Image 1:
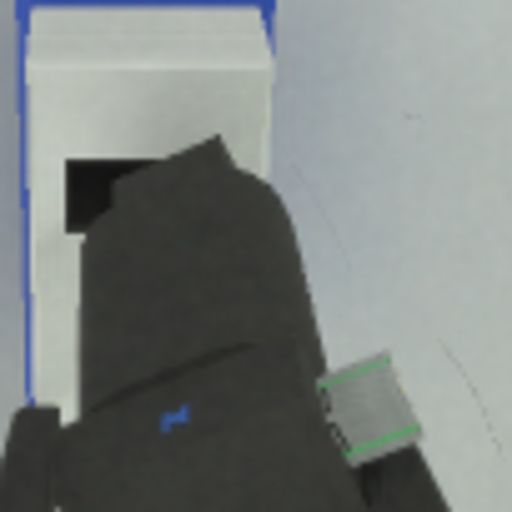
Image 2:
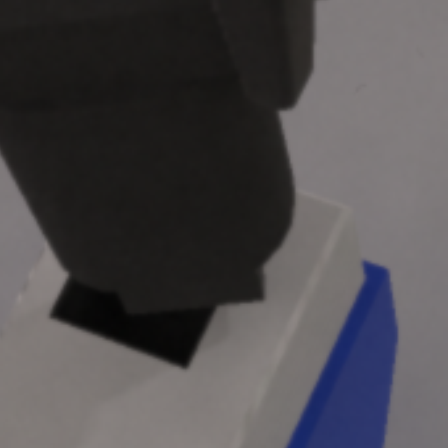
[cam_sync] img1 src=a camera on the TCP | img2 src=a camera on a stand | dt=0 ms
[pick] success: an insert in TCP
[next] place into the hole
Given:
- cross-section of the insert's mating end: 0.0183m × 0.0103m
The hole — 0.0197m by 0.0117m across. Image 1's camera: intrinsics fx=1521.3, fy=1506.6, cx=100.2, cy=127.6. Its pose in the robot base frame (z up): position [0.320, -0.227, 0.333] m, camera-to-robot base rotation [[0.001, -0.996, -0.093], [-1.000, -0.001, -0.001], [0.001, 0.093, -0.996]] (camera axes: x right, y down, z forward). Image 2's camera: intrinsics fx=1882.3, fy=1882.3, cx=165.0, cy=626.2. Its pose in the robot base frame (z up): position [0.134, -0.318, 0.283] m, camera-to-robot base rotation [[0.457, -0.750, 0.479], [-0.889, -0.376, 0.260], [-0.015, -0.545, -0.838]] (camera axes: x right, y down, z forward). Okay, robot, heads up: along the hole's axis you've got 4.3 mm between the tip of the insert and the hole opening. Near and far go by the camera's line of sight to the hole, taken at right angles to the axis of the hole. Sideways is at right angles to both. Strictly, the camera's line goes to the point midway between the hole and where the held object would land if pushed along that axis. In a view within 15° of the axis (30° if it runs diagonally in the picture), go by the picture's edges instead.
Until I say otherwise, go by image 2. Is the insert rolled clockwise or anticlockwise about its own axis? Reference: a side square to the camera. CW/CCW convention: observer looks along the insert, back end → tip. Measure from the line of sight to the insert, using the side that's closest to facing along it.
clockwise
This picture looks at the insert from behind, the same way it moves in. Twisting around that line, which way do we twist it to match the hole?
Clockwise.
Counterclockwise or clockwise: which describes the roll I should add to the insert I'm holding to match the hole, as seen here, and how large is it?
Clockwise, 27°.
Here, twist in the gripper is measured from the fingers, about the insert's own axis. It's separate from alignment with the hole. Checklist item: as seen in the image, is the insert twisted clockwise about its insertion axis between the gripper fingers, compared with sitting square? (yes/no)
No
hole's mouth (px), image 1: (131, 196)
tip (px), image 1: (179, 182)
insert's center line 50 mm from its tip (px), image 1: (200, 371)
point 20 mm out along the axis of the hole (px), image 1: (134, 262)
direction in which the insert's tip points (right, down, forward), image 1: [0.00, -0.44, 0.90]
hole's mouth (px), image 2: (137, 300)
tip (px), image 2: (195, 273)
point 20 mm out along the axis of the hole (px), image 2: (107, 235)
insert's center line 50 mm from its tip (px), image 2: (121, 76)
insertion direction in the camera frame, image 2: [0.18, 0.24, 0.95]
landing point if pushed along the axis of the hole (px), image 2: (201, 287)
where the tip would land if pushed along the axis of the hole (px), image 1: (178, 169)
